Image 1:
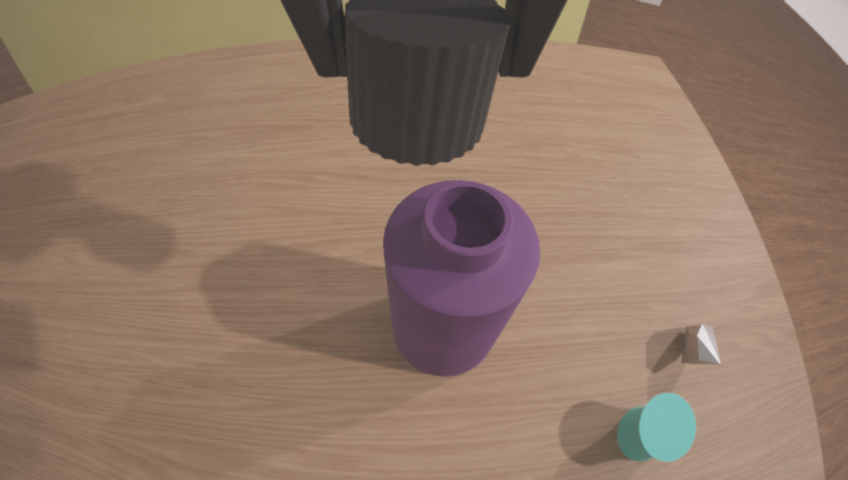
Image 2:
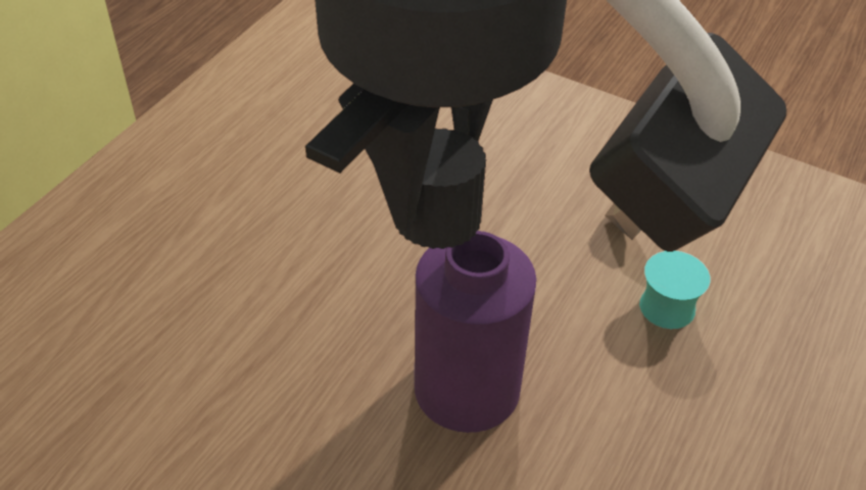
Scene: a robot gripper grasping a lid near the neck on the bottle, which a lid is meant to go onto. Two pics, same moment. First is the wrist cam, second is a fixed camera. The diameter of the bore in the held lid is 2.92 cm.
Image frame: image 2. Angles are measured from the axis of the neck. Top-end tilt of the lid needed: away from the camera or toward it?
The top end needs tilting 3° toward the camera.

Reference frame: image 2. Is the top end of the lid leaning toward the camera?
No

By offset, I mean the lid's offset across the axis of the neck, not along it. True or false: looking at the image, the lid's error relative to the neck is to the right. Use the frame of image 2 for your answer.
False

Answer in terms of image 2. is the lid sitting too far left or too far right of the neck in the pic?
too far left

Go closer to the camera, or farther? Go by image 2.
Farther.

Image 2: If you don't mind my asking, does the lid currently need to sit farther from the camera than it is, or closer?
farther

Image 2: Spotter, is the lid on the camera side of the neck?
Yes
